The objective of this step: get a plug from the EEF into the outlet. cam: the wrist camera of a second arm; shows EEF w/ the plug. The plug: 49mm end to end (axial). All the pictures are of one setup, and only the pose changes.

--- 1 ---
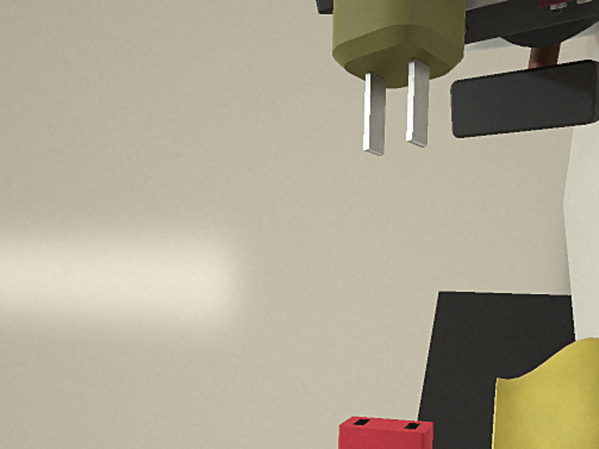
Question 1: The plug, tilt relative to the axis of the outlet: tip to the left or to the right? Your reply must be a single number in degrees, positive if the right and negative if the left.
-0.4

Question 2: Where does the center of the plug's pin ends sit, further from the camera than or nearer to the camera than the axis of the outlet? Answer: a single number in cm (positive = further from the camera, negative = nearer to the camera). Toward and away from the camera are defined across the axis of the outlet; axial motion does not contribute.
0.3

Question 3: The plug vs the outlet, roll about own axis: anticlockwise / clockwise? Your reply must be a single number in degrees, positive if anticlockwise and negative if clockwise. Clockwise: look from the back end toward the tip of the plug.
-23.9

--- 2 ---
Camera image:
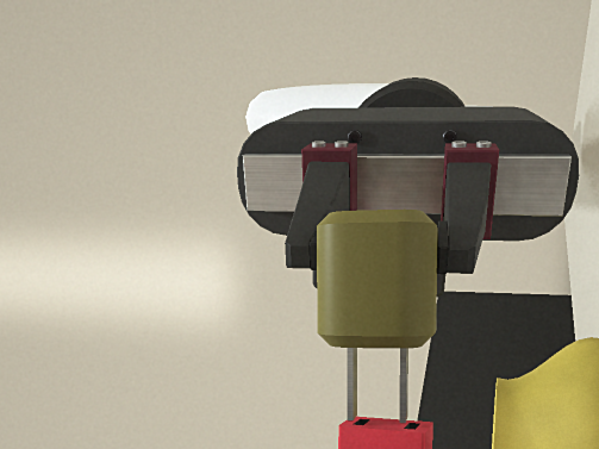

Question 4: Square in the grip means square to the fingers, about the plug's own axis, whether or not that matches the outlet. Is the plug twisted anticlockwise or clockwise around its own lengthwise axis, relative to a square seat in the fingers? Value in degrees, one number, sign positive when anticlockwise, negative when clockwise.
-2.5

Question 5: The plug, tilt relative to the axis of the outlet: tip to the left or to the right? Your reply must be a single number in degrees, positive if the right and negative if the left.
1.0

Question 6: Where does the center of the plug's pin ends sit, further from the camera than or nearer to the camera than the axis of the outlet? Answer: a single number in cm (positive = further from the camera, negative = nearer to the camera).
0.0

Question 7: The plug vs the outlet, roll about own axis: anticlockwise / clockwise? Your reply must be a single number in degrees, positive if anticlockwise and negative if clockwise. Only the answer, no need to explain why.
6.4

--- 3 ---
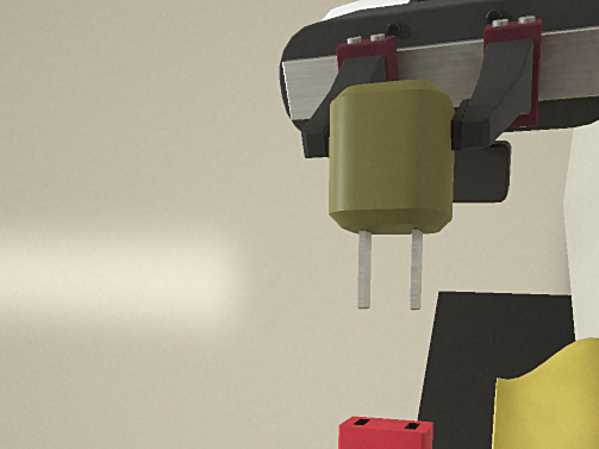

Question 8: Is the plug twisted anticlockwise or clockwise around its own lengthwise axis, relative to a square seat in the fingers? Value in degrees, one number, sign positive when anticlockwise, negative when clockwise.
0.0

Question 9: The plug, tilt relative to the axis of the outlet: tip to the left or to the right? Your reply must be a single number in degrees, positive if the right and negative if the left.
0.0

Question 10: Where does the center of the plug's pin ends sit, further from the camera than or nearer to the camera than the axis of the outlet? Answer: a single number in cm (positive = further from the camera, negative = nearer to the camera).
0.0

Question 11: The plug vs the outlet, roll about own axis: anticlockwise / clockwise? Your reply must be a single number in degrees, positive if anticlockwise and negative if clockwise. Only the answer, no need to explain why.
0.0

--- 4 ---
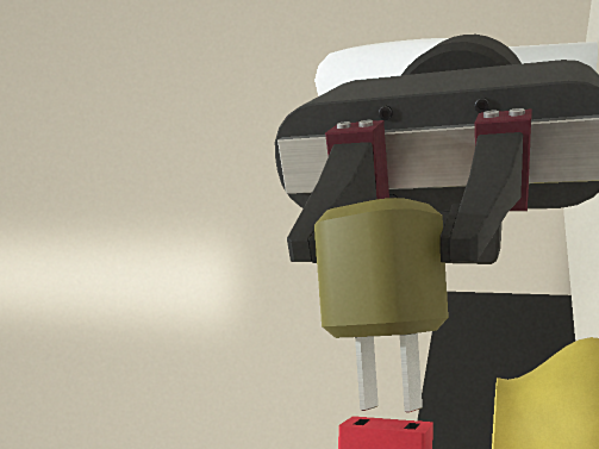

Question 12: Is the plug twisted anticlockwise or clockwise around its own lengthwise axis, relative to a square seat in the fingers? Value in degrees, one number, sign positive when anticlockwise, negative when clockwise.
-18.3

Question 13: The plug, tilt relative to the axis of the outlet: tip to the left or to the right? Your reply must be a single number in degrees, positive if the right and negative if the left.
5.1

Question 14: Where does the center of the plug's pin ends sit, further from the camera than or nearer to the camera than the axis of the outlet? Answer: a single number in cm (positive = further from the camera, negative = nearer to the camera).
0.2

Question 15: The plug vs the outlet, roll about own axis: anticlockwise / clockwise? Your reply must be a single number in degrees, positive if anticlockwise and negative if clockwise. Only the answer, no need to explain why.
-18.3

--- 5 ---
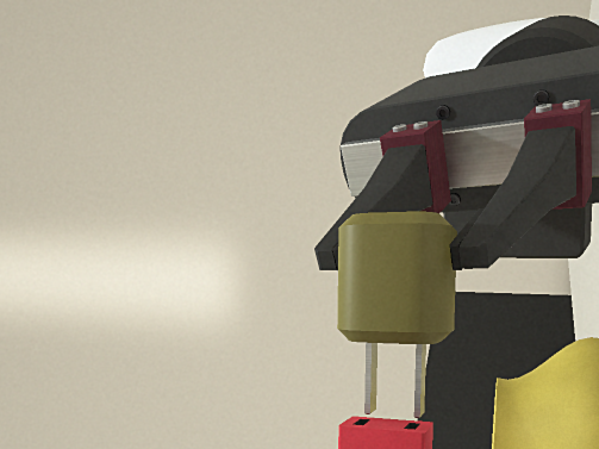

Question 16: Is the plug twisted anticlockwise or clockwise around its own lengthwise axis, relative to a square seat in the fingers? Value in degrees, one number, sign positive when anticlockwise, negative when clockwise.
12.0

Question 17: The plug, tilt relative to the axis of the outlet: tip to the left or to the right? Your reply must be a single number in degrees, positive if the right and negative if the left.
0.0

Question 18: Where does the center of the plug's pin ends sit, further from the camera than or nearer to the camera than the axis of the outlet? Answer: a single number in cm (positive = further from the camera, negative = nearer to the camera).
0.6

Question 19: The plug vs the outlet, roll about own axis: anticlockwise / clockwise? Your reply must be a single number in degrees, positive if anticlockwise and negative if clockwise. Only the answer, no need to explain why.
-0.5

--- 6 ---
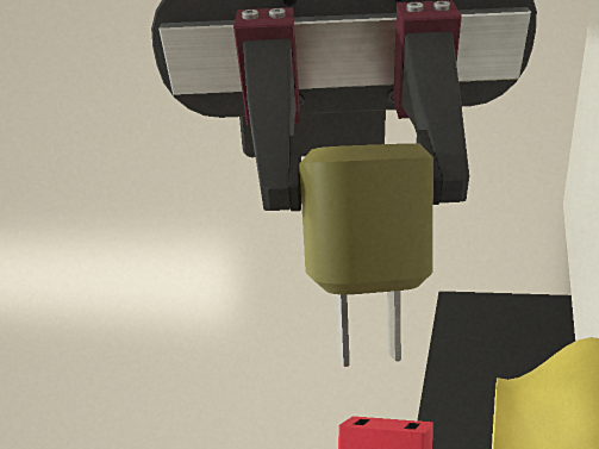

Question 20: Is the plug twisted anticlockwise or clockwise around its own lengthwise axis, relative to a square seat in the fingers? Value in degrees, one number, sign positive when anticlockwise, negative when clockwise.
10.5

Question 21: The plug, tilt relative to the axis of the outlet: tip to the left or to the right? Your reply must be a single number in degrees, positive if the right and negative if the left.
2.4

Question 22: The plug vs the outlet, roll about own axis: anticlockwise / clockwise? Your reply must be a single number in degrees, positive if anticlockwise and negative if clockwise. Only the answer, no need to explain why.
28.9

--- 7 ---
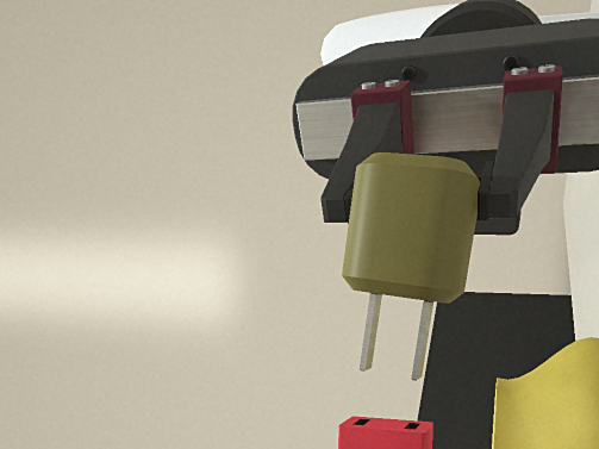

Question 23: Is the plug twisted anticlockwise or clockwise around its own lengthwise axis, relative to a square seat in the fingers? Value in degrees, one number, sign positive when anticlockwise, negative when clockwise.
0.0

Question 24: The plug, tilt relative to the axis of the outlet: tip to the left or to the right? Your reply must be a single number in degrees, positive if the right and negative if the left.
-7.1

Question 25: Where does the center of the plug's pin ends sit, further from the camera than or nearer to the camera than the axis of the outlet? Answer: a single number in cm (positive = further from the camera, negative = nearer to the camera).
-0.2

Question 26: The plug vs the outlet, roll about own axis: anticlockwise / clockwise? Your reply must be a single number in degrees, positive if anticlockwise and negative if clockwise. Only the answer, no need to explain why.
0.0
